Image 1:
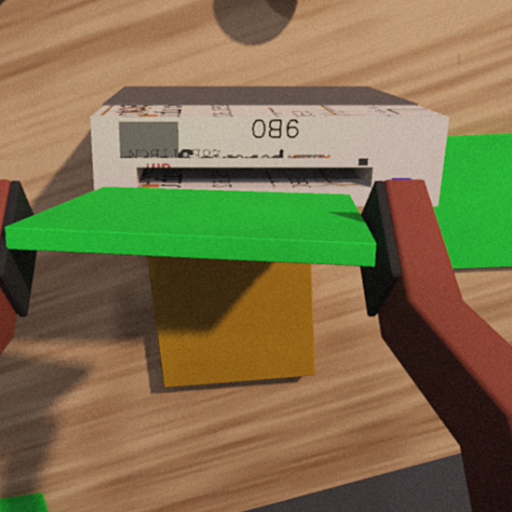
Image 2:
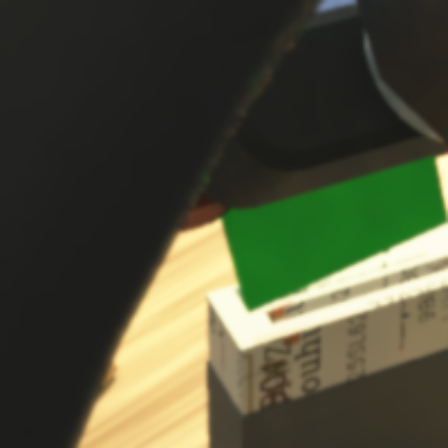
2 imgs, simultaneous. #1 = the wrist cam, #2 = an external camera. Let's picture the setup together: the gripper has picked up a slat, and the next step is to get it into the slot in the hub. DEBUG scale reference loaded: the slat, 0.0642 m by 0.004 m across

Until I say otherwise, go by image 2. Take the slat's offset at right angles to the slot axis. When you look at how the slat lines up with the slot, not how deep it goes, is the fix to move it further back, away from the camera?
Yes
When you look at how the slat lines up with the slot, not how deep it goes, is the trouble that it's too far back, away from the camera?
No
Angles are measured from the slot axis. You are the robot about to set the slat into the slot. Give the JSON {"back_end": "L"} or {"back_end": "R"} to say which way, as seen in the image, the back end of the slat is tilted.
{"back_end": "L"}
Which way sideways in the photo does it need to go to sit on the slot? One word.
right
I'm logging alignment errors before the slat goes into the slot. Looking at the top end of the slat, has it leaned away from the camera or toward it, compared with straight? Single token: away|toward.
away
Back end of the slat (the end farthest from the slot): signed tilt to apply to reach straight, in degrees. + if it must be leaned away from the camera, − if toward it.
-2°
